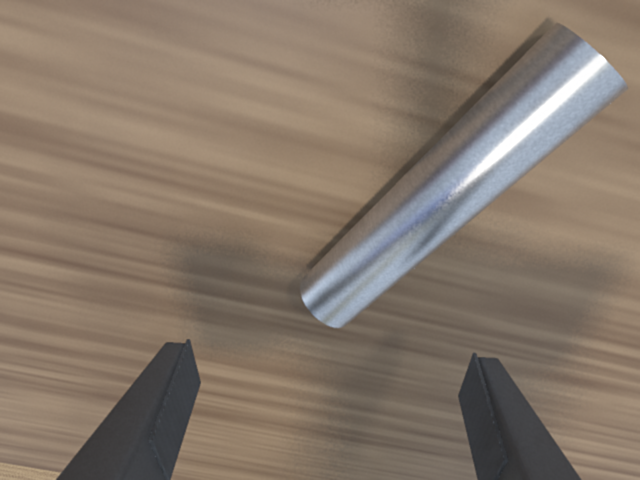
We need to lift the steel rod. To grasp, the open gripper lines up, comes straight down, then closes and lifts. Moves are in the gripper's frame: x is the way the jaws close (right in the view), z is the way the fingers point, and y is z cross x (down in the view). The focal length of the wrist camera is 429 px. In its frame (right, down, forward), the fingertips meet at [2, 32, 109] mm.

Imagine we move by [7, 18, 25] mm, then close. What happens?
The fingers miss it, and close on air.

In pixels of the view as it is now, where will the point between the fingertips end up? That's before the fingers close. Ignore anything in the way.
[353, 337]

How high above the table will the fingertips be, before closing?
8 mm
